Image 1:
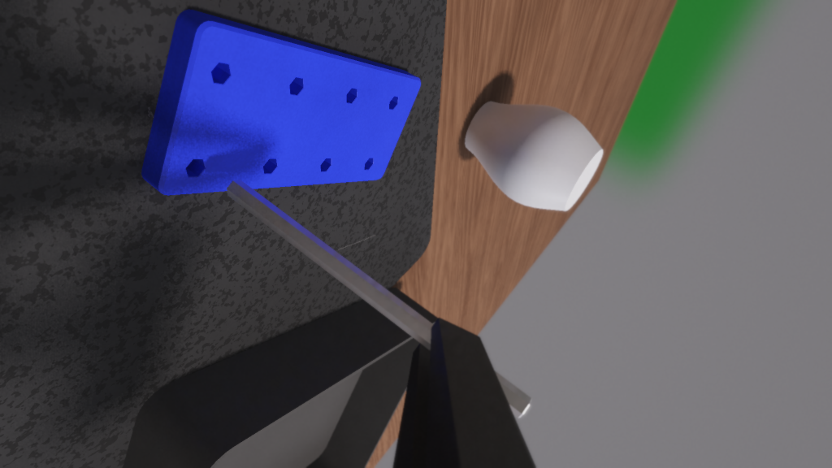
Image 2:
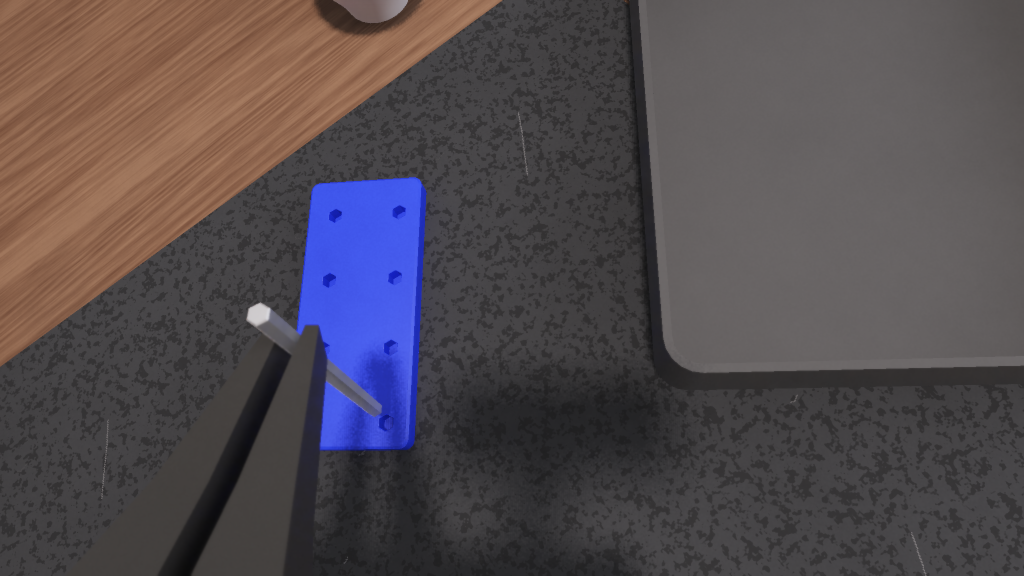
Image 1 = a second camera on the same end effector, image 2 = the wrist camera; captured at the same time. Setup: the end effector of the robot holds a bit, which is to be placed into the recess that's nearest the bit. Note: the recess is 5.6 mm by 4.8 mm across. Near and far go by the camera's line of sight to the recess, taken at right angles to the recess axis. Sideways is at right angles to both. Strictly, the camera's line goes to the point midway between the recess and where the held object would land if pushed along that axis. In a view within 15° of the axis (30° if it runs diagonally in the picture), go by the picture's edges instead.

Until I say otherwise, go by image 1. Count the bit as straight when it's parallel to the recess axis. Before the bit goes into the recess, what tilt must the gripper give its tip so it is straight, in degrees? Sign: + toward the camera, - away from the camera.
-7°

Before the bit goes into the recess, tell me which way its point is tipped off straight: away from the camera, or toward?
Toward

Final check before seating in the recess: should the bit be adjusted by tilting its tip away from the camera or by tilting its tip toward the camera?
It should be adjusted by tilting its tip 7° away from the camera.

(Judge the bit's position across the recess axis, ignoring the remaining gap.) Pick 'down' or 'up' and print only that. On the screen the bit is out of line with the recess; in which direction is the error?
up

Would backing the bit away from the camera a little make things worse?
Yes
